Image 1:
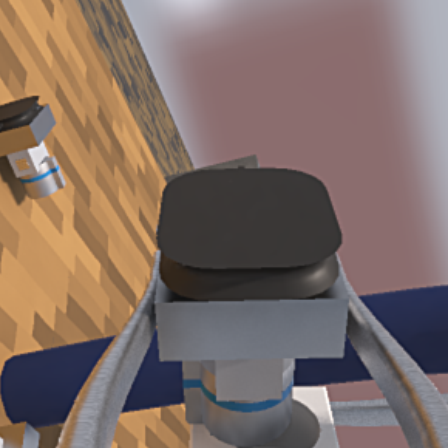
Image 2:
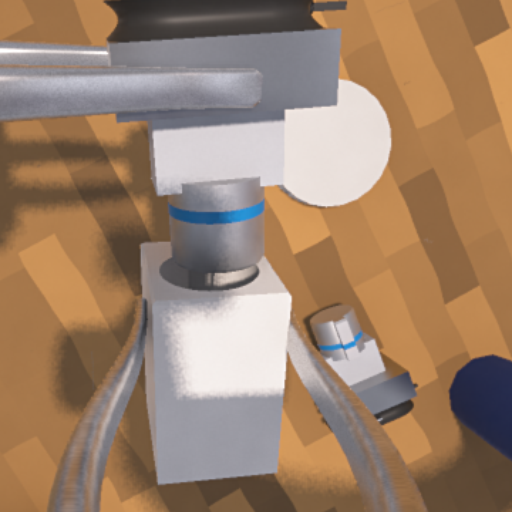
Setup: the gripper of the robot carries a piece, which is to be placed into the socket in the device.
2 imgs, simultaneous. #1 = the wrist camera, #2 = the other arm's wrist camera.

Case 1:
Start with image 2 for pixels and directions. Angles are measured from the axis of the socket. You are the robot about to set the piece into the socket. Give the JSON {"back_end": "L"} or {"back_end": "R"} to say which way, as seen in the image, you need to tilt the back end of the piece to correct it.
{"back_end": "R"}
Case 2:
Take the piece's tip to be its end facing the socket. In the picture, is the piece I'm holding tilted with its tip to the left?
No
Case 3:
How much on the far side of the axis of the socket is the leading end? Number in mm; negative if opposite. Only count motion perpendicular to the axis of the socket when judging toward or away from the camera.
9.2
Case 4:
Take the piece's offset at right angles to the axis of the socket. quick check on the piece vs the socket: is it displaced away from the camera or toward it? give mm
away from the camera, 9.2 mm
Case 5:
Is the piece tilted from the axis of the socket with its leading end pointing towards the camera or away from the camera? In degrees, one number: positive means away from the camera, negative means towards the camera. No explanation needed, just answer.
-1
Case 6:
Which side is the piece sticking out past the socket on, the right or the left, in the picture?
right
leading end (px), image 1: x=245, y=414
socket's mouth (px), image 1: x=272, y=425
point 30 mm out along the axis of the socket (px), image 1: x=276, y=352
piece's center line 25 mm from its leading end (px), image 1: x=246, y=357
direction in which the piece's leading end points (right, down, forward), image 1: [0.02, 0.85, 0.53]
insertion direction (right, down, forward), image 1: [0.00, 0.87, 0.49]
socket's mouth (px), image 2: x=209, y=269
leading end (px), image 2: x=217, y=256
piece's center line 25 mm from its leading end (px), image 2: x=215, y=180
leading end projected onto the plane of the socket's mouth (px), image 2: x=217, y=258
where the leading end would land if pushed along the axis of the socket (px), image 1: x=245, y=416
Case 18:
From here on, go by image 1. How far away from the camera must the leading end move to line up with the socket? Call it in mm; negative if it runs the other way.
-3.6
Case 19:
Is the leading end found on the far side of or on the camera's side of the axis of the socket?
far side
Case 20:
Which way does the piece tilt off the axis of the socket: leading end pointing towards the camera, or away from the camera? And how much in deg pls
3 degrees away
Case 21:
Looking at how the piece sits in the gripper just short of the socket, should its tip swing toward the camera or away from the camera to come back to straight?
Its tip should swing 3° toward the camera.
